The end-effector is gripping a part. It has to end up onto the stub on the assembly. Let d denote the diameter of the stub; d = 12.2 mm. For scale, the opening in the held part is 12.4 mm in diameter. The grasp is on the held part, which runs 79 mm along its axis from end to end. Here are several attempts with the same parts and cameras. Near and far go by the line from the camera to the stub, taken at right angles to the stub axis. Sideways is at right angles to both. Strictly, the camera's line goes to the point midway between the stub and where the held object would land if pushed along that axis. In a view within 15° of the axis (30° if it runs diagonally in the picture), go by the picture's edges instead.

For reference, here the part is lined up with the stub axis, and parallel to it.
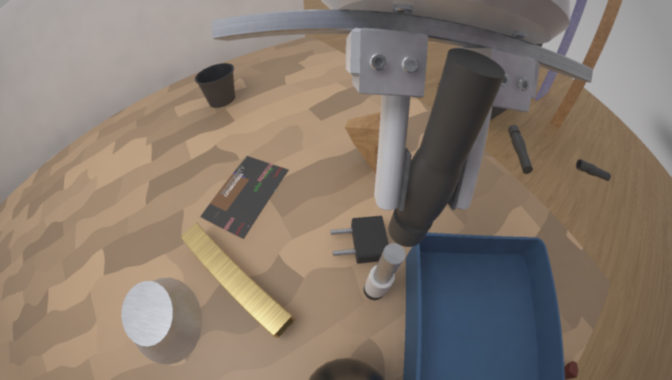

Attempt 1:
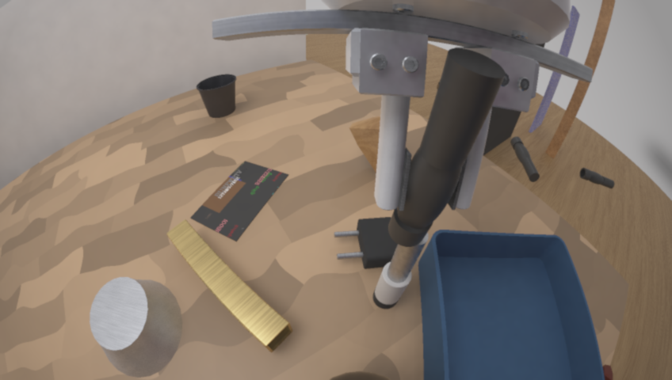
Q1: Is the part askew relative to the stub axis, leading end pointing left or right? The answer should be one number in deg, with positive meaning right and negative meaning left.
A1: -3
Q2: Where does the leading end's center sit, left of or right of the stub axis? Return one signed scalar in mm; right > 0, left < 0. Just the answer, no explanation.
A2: -4.6
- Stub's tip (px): (415, 234)

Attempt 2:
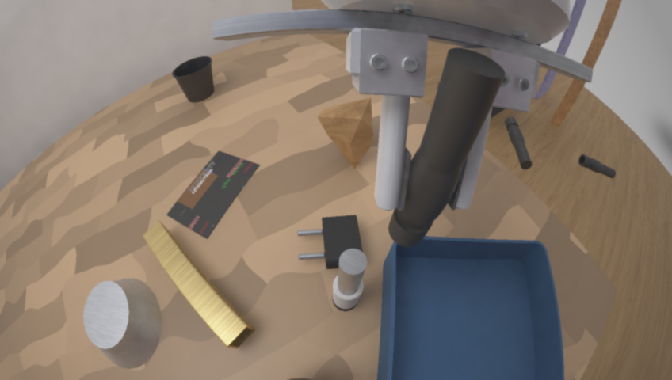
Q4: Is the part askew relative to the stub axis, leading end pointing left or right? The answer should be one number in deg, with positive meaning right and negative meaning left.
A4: 0
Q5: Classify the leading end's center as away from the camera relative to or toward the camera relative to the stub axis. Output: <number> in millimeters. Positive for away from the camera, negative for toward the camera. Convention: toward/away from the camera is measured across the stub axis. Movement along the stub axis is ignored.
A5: 20.7
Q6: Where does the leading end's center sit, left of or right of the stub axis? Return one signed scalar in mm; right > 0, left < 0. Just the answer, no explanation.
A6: 17.0
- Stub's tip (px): (353, 261)

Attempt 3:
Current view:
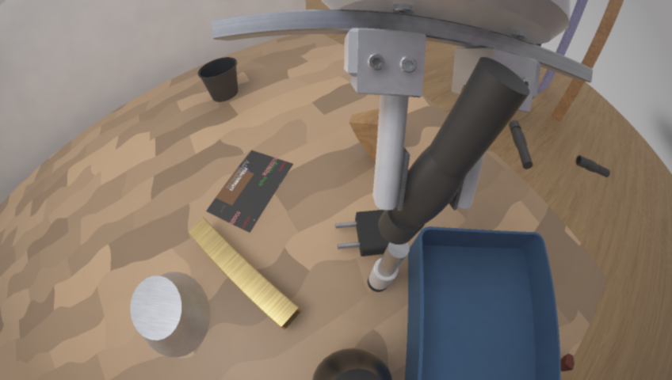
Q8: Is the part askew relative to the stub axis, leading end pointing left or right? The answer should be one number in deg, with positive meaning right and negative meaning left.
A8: -8
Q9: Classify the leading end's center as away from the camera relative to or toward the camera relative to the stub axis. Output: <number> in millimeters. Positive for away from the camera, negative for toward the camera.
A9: -6.8
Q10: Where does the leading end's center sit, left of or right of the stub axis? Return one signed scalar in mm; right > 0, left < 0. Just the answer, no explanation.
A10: -5.9
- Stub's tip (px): (398, 247)

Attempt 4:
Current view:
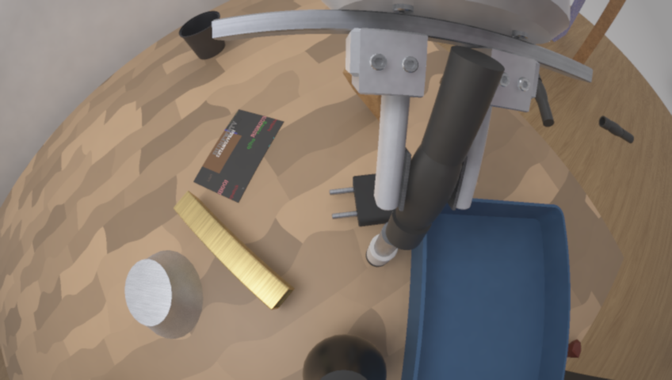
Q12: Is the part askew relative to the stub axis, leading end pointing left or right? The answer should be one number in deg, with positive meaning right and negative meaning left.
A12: -6
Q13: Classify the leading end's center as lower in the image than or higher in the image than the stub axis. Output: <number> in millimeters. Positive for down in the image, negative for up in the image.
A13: 1.8
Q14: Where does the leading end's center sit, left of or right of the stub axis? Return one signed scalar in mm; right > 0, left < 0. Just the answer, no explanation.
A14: 3.1
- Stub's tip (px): (394, 232)

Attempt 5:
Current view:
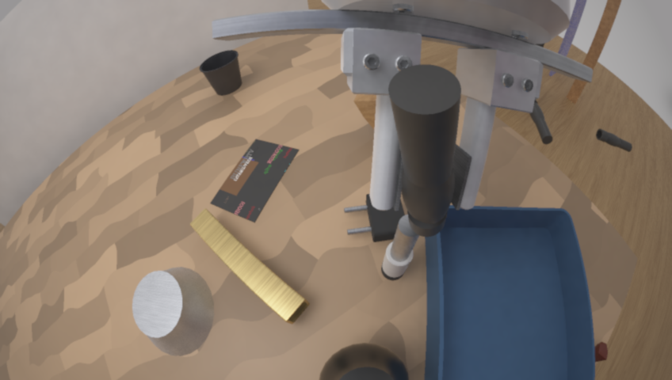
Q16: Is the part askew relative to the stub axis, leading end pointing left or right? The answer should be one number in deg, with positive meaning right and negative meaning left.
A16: 8
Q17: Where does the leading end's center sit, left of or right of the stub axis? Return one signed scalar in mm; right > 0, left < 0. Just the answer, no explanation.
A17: 6.0
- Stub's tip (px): (410, 225)

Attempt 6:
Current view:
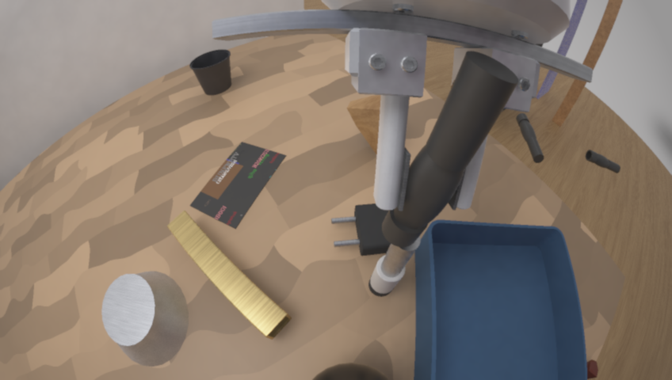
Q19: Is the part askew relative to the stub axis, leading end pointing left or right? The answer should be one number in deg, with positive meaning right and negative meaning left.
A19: -5
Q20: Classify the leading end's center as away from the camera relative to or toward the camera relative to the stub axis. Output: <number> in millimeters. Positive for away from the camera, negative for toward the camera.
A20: 0.4
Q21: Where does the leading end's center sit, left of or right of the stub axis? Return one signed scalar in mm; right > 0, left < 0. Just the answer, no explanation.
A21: -4.8
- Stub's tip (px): (407, 238)

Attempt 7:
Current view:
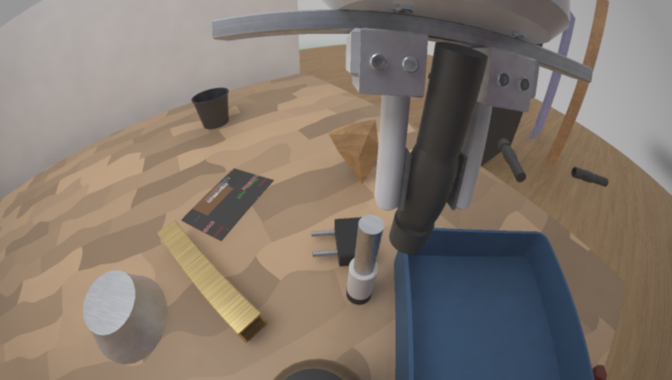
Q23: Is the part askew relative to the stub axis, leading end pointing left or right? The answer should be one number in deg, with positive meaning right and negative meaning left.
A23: -1
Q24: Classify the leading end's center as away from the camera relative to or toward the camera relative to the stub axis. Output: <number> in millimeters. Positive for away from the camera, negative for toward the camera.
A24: -6.8
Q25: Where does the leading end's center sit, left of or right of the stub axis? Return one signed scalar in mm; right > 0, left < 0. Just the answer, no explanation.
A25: 17.7
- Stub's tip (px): (371, 224)
